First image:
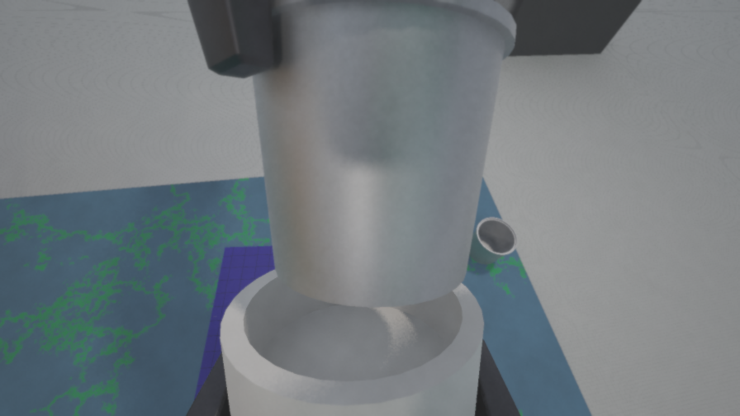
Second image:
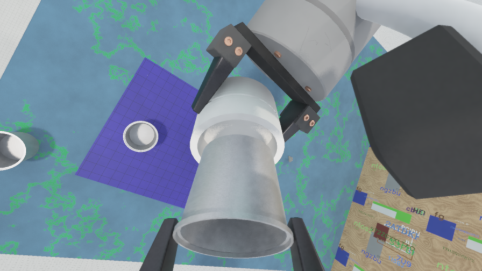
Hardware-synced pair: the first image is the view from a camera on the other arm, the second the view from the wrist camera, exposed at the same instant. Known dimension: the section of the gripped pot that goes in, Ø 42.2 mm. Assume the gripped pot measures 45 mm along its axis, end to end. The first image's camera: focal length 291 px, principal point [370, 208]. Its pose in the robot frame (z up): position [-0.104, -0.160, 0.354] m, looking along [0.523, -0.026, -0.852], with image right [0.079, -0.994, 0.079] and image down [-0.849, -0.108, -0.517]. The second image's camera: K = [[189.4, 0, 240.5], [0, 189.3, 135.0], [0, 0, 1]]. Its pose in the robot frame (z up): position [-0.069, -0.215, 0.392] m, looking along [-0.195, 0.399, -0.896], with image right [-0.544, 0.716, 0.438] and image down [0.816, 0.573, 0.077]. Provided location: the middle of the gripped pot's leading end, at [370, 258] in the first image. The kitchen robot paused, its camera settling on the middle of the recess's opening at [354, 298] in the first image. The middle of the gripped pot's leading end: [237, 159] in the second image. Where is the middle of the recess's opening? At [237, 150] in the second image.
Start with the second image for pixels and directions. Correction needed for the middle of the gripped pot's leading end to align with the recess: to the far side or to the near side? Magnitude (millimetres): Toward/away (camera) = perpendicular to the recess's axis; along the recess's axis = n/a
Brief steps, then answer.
The second image: leading end at [237, 159], recess at [237, 150]
The first image: leading end at [370, 258], recess at [354, 298]
Let g be the gap along the axis, d the offset away from the second image's camera, and s the offset to the right in the second image
s ≈ 0.3 mm
In the second image it looks 5.7 mm out along the axis: 0.75 g + 0.66 d = 5.7
In the first image it looks 3.8 mm across the axis (right is positive): -0.63 d - 0.77 s = 3.8
Solving: g = 13.2 mm, d = -6.4 mm
So: 6.4 mm to the far side
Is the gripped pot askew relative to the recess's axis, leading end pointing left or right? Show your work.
Leading end at [237, 159]
30 mm back along its center line: [234, 208]
If it were straight, that would be at [237, 208]
The difference has a component of 2.1 px left
At about 2.08 px/mm, that's 2.1 / 2.08 = 1.0 mm
Its tail end leans asin(1.0 / 30) = 2° that way, so its leading end points right
So: Right
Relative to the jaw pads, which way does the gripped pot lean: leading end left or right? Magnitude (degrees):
2° right
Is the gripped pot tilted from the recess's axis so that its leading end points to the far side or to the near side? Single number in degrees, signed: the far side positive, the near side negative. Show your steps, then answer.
If it were straight, the gripped pot would be seen about 51° from end-on
It's seen about 51° from end-on
Its tail end leans 51 - 51 = 0°
So: 0
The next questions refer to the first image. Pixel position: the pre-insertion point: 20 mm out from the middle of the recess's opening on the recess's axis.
[353, 223]
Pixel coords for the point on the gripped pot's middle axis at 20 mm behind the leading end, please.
[372, 171]
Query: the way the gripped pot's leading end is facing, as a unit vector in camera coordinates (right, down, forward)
[-0.02, 0.98, 0.21]
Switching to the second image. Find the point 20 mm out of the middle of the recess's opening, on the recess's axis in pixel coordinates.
[236, 175]
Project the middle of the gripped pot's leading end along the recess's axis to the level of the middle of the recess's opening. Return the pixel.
[237, 144]
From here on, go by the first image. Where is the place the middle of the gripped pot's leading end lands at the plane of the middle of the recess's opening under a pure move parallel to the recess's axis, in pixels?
[370, 308]
